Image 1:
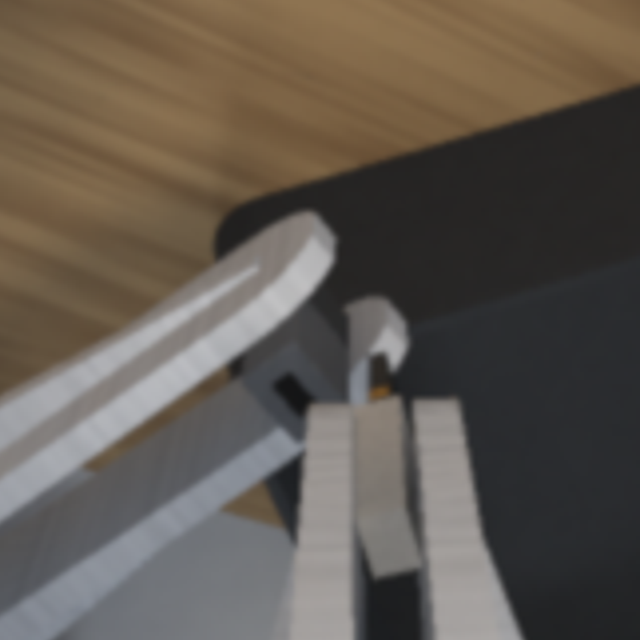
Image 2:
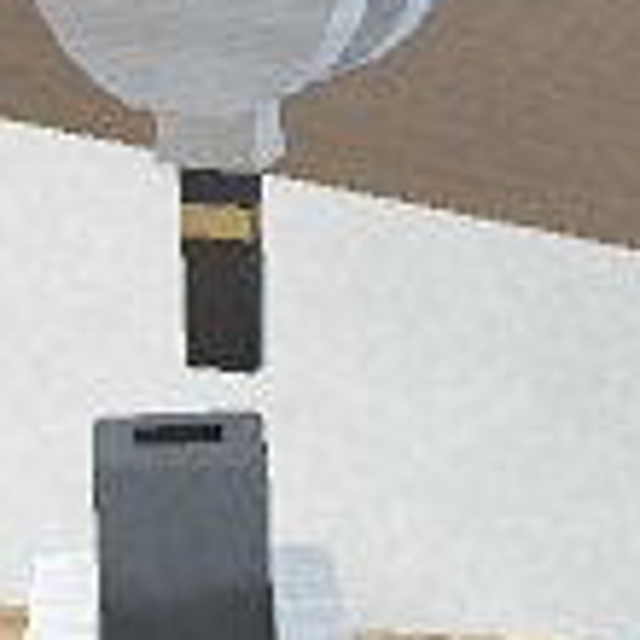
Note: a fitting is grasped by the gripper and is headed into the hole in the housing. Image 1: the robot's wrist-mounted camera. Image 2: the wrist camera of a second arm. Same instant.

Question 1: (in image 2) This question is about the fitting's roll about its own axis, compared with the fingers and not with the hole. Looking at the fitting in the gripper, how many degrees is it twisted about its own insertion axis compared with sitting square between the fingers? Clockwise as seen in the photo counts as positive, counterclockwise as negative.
-12.7°
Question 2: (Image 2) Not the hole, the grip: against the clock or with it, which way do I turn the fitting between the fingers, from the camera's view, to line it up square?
with
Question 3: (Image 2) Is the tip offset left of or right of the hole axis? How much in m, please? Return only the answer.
right, 0.0029 m
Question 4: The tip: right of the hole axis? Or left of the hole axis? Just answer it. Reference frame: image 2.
right
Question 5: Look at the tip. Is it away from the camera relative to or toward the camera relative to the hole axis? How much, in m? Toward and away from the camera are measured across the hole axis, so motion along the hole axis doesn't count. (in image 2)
away, 0.0091 m
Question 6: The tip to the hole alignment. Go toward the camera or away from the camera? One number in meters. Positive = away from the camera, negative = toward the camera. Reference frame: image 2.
-0.0091
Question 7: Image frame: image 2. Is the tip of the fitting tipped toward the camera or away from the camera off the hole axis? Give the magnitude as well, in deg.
0.0°
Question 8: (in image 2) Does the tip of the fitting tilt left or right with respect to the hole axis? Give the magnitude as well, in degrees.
0.0°
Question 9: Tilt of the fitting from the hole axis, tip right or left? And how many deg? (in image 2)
0.0°
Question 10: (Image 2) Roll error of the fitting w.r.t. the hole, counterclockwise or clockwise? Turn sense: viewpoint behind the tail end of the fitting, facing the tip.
clockwise
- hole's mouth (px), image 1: [295, 395]
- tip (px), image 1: [382, 371]
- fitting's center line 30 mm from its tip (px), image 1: [388, 523]
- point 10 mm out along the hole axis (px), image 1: [292, 441]
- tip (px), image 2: [226, 365]
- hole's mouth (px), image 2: [179, 434]
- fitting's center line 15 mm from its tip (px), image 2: [218, 127]
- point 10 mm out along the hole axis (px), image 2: [172, 268]
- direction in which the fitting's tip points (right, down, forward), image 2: [0.03, 0.97, 0.23]
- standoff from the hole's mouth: 0.0007 m
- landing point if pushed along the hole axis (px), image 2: [226, 375]
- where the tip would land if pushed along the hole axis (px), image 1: [381, 368]
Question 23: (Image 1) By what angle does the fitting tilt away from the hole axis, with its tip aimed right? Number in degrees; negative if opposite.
0.0
